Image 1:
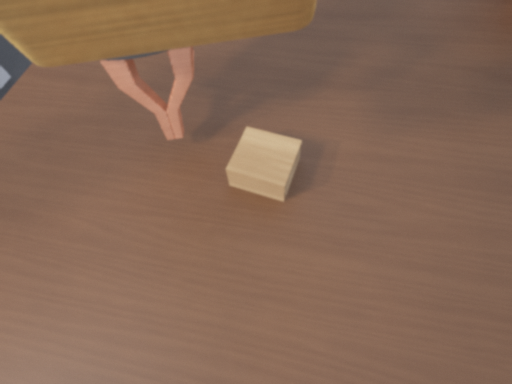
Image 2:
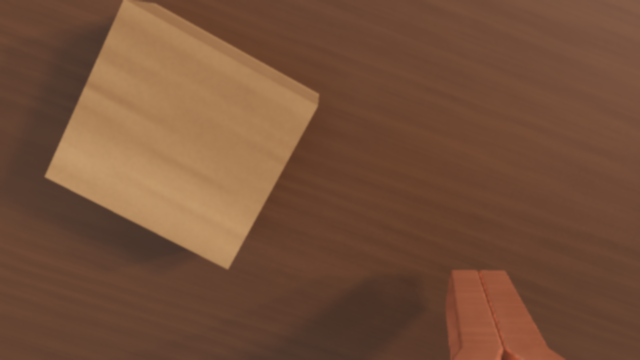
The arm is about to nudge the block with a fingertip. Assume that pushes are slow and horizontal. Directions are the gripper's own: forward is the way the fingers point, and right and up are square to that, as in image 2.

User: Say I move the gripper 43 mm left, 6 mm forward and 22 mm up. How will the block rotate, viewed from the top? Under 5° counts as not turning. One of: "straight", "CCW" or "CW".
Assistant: straight

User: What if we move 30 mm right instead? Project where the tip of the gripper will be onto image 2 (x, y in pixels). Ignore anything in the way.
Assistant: (630, 290)
